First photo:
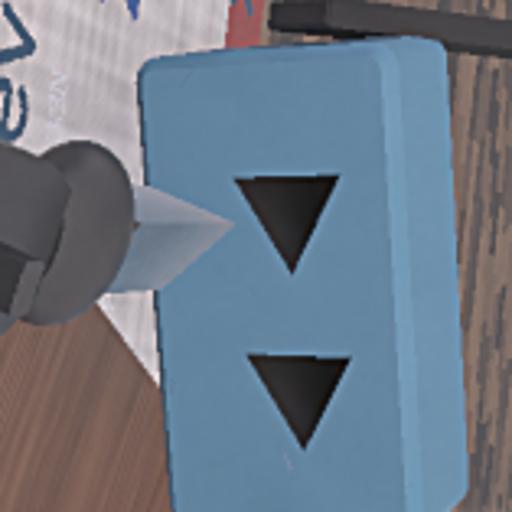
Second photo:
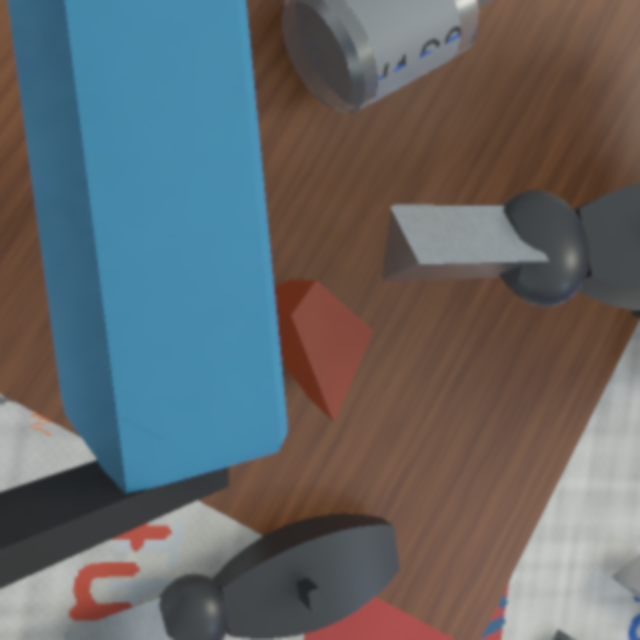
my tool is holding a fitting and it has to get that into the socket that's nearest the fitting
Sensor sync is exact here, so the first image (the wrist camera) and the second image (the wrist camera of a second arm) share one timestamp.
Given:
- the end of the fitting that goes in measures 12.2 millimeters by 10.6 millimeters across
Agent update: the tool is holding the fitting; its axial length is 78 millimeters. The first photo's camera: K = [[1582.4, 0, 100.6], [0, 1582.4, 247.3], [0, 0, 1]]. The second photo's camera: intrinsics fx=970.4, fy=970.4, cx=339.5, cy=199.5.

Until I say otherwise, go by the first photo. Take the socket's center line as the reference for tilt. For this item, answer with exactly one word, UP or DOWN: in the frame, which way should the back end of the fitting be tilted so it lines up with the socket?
DOWN
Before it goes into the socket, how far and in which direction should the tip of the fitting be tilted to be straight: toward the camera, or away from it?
3° toward the camera
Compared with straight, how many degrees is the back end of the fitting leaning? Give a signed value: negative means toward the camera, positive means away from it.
-3°
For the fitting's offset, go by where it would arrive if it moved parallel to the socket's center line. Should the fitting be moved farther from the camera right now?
No
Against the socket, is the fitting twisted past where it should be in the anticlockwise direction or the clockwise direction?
clockwise
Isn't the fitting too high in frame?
Yes
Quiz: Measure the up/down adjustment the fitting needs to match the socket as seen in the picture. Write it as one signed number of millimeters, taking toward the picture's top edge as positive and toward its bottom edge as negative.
-1.6 mm
